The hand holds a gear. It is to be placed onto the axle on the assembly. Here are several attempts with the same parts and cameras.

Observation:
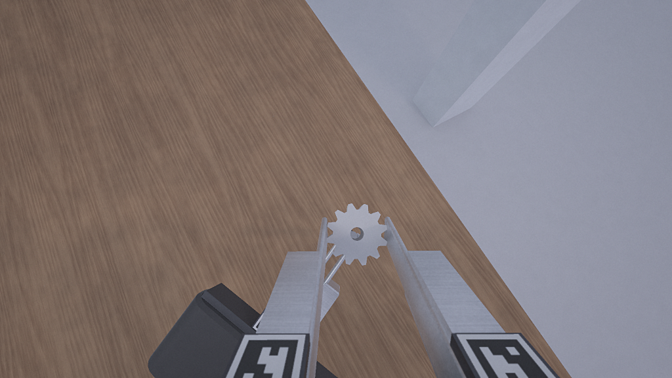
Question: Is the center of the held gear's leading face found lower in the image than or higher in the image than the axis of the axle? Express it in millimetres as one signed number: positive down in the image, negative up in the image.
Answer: -2.5
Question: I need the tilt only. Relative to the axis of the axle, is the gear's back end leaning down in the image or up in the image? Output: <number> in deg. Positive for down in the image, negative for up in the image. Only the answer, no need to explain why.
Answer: +2
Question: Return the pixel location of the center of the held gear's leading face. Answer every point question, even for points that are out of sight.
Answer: (354, 232)
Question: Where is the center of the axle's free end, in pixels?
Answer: (352, 235)
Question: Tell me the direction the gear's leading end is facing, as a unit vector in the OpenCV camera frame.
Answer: [0.01, 0.14, 0.99]

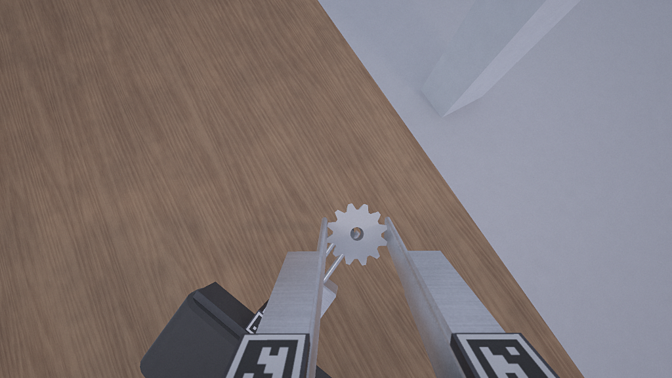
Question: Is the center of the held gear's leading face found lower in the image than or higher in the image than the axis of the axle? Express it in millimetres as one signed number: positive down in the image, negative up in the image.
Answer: -1.5
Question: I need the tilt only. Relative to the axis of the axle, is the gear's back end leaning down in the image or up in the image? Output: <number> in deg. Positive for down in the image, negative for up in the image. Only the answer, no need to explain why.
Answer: 0
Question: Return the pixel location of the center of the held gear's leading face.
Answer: (354, 232)
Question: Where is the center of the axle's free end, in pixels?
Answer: (349, 234)
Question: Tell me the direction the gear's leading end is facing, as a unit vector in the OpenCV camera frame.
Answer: [0.01, 0.14, 0.99]
